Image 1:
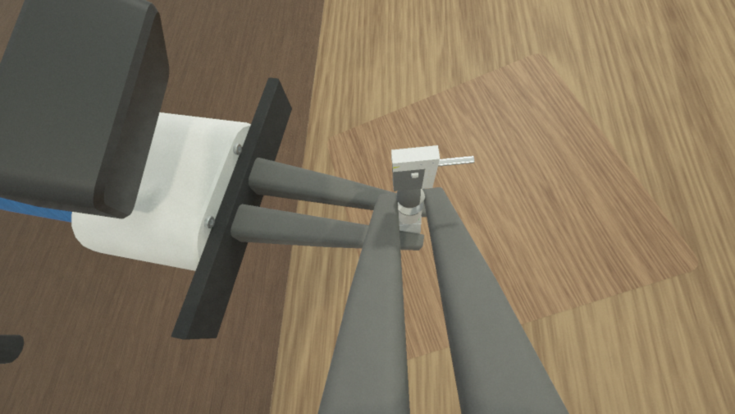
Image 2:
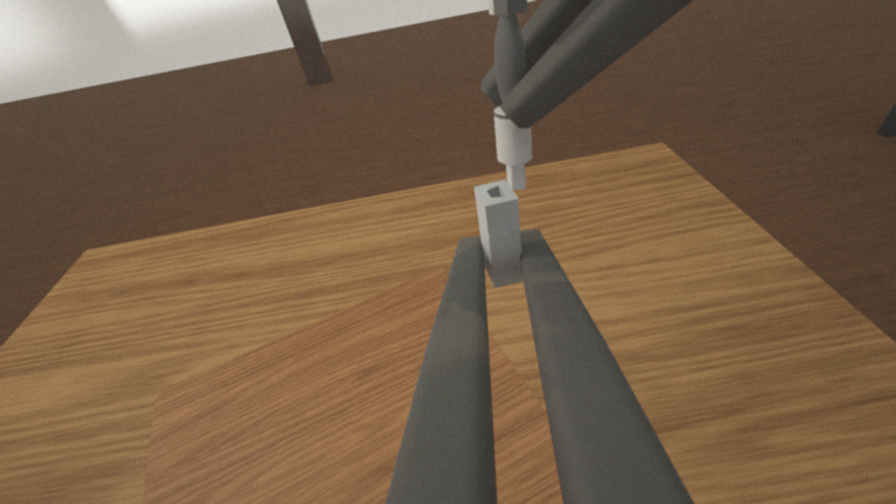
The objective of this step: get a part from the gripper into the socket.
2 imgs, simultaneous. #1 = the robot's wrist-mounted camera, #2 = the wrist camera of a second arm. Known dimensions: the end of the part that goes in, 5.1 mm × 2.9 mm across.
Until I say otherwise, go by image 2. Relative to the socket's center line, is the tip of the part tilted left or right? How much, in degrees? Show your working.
Tip at (515, 186)
30 mm back along its center line: (508, 31)
If it were straight, that would be at (506, 32)
The difference has a component of 1.6 px right
At about 5.85 px/mm, that's 1.6 / 5.85 = 0.3 mm
Its back end leans asin(0.3 / 30) = 1° that way, so its tip points left
Final answer: Left, 1°
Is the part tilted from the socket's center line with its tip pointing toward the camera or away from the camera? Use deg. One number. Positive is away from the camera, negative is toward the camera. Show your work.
If it were straight, the part would be seen about 62° from end-on
It's seen about 65° from end-on
Its back end leans 65 - 62 = 3° away from the camera, so its tip points toward the camera
Final answer: -3
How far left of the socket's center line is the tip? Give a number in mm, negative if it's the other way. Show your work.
Tip at (515, 186), socket at (495, 192)
Gap along the axis ≈ 0.3 mm
Pushed straight in, it lands at (516, 187)
Its miss has a component of 21.0 px right
Scale that way ≈ 4.61 px/mm
Offset = 21.0 / 4.61 = 4.6 mm
Final answer: -4.6
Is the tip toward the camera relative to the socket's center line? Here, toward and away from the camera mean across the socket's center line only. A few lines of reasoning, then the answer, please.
Image 2: tip at (515, 186), socket at (495, 192)
Image 1: tip at (408, 220), socket at (407, 208)
Let g be the gap along the axis, d the offset away from image 2's camera, and s the offset to the right in image 2
s ≈ 4.5 mm
In image 2 it looks 0.8 mm out along the axis: 0.88 g + 0.48 d - 0.01 s = 0.8
In image 1 it looks 0.1 mm across the axis (right is positive): 0.97 d - 0.24 s = 0.1
Solving: g = 0.3 mm, d = 1.2 mm
Final answer: No
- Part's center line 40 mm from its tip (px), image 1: (413, 171)
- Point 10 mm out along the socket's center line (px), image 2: (491, 149)
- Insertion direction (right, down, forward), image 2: [0.16, 0.79, 0.60]
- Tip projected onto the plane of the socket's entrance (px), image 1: (408, 220)
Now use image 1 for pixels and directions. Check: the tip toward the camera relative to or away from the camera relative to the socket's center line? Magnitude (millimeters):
Toward, 4.7 mm
